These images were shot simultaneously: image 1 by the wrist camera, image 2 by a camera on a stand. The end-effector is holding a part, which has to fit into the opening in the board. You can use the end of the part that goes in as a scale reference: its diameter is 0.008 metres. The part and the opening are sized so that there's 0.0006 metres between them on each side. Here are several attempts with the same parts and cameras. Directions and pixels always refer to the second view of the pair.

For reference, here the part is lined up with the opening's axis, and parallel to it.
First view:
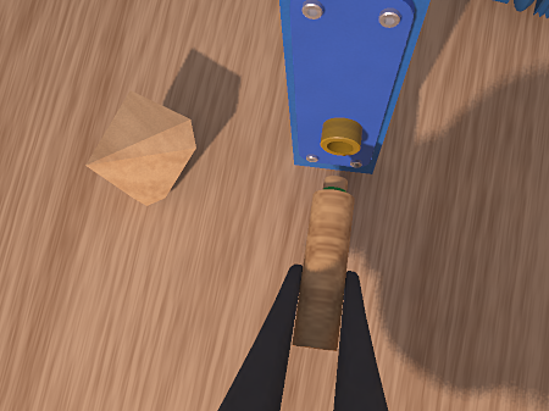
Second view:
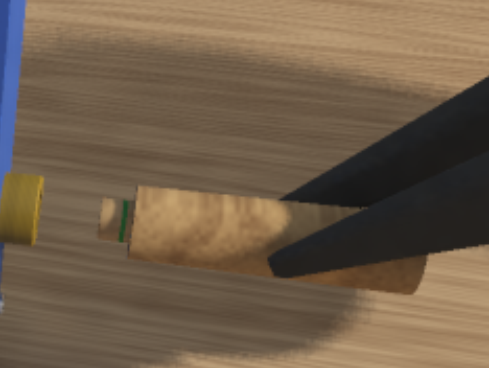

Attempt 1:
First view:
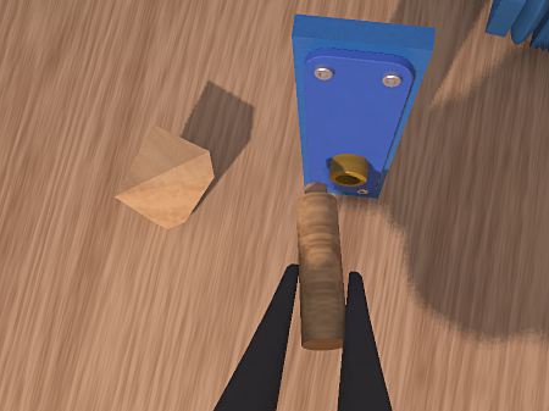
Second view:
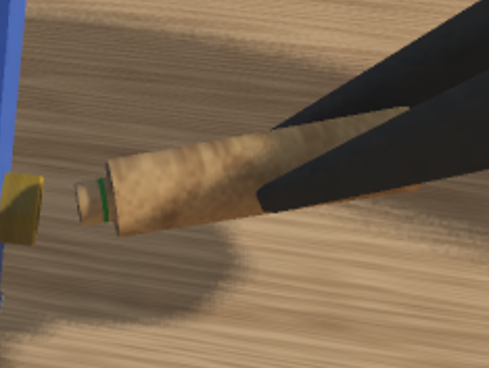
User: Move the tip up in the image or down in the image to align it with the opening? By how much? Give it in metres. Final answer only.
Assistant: Down, 0.0021 m
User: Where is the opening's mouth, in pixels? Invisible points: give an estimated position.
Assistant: (38, 211)

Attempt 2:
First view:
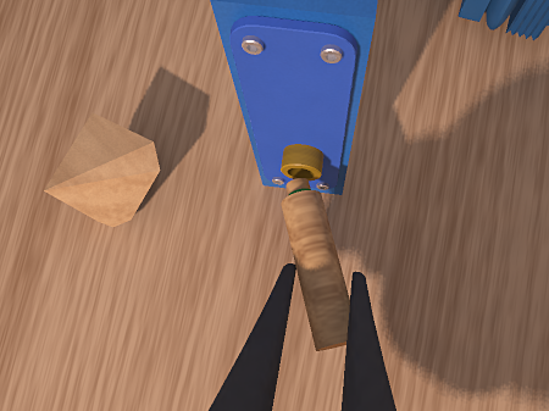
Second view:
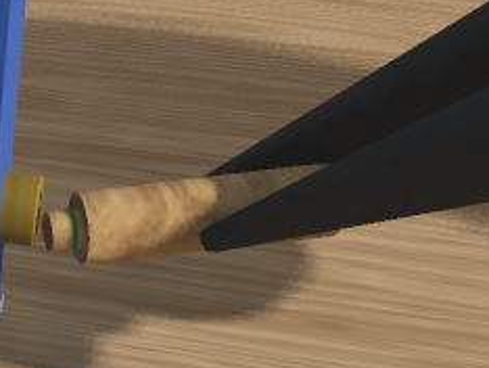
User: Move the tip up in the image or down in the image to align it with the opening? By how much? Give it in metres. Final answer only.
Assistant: Up, 0.0038 m
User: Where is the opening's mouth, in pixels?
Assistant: (38, 211)

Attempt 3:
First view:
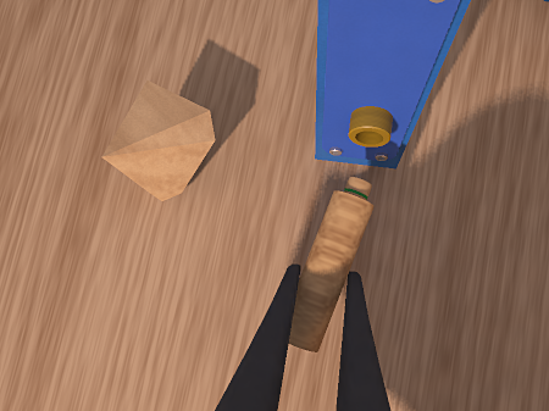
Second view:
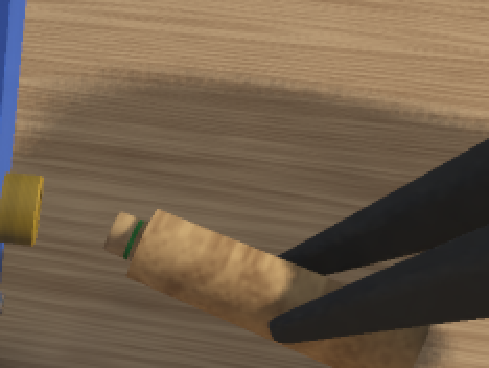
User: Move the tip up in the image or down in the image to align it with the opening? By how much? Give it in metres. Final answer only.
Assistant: Up, 0.0020 m
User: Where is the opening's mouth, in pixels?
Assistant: (38, 211)
